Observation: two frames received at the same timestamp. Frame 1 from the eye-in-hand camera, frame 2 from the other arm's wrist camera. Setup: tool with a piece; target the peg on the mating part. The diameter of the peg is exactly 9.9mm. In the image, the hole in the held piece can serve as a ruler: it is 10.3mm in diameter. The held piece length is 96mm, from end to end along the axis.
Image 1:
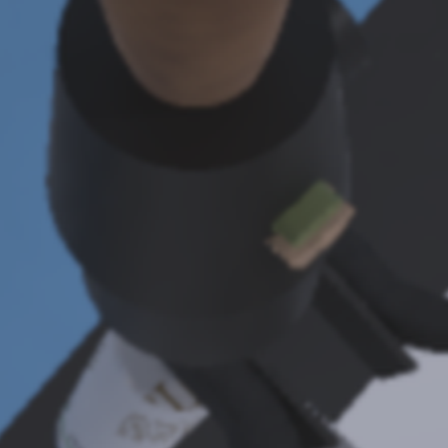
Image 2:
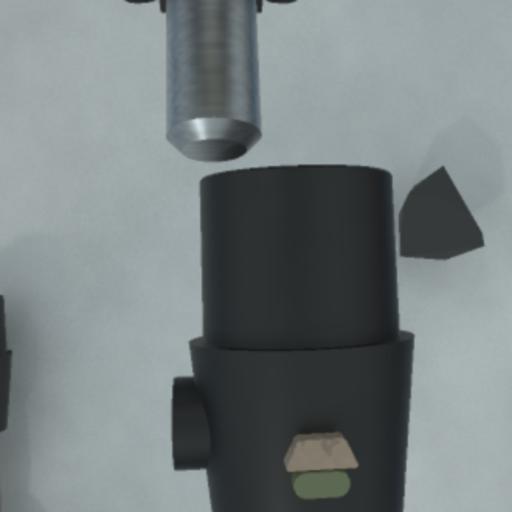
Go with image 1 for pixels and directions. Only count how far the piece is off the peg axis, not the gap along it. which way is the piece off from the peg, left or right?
left

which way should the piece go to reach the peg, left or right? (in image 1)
right

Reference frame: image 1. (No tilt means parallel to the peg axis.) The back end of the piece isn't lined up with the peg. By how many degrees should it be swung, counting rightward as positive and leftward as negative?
+9°

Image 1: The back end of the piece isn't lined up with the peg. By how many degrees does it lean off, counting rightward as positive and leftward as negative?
-9°

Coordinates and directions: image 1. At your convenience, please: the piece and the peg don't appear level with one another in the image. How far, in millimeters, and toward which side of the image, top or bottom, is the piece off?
Toward the bottom, 4 mm

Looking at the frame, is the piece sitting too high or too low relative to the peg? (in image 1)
Too low

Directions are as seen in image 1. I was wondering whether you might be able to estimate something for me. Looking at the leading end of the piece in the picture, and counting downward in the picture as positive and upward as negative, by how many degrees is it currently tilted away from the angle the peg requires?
+8°
